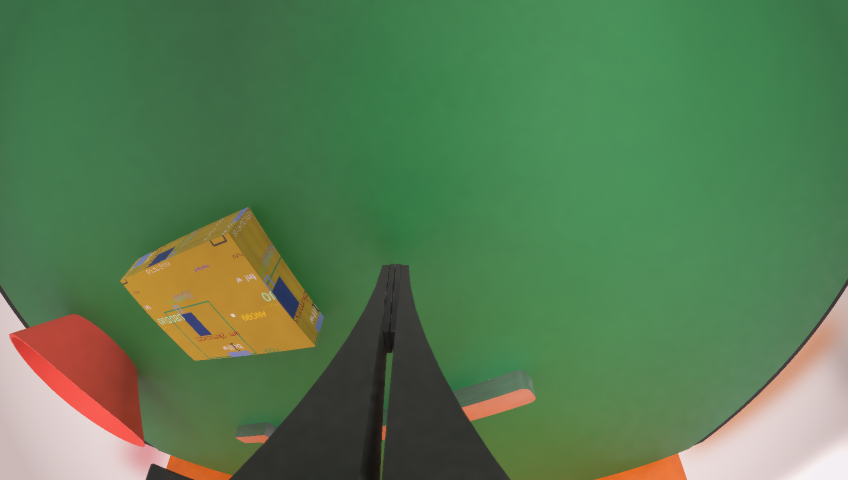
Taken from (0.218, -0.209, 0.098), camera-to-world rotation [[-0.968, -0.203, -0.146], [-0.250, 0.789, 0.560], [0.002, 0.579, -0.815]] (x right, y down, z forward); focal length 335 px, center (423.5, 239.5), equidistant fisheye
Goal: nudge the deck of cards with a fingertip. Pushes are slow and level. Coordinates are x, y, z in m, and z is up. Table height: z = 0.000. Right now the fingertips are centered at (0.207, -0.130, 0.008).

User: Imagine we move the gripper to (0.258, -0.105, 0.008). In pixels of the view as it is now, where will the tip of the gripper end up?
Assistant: (265, 293)

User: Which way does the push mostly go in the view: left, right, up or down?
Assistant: left

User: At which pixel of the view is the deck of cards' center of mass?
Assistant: (212, 300)

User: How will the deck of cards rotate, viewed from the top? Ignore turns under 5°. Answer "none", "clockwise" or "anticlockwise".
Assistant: none

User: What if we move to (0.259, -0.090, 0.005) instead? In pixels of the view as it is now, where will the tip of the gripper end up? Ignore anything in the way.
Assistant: (266, 311)
